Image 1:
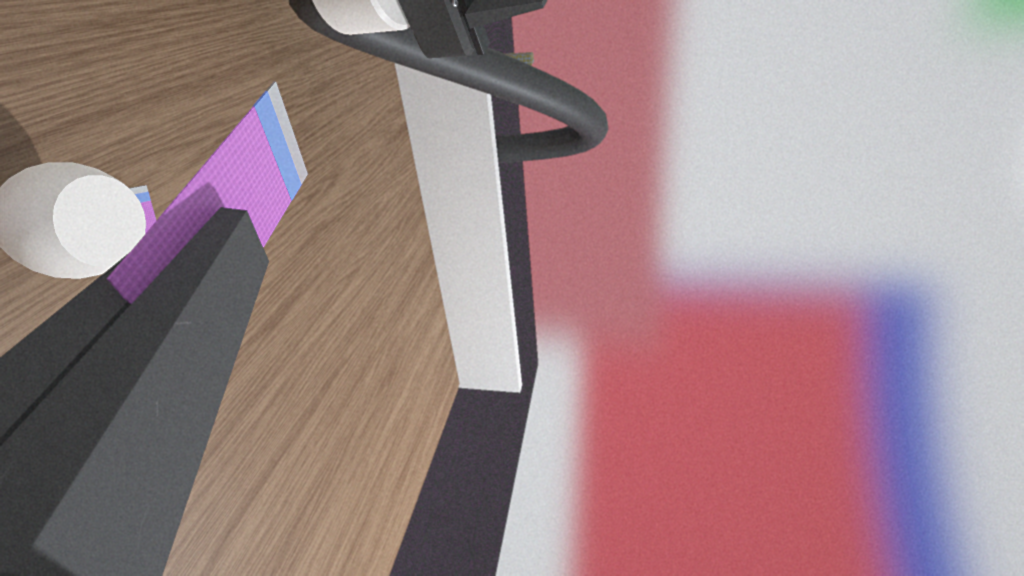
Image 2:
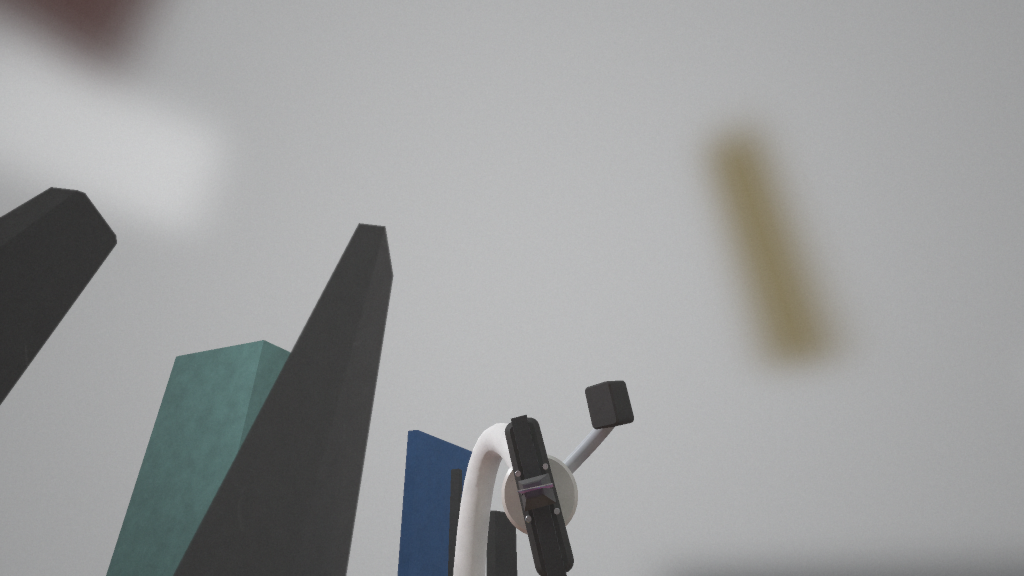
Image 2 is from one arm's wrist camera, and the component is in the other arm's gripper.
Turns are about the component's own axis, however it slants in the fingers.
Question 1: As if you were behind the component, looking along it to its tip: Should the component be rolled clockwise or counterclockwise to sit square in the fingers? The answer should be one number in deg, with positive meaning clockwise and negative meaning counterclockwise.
3
